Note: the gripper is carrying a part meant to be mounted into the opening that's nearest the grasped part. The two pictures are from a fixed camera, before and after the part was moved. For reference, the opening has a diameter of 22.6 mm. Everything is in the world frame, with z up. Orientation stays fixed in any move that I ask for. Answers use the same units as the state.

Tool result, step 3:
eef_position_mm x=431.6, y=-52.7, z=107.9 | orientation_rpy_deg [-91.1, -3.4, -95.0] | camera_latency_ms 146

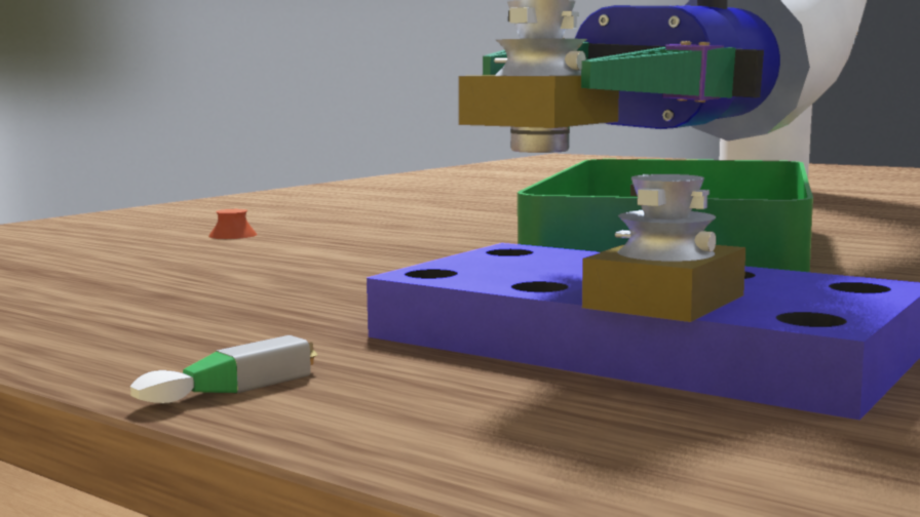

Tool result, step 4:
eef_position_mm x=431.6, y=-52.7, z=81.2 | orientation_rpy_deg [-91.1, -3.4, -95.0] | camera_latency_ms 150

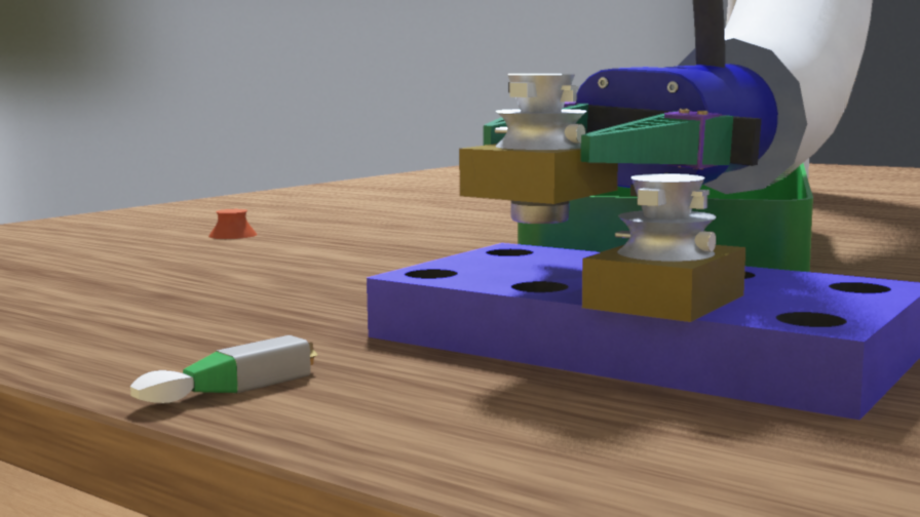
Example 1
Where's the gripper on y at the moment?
-52.7 mm
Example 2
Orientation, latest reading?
[-91.1, -3.4, -95.0]
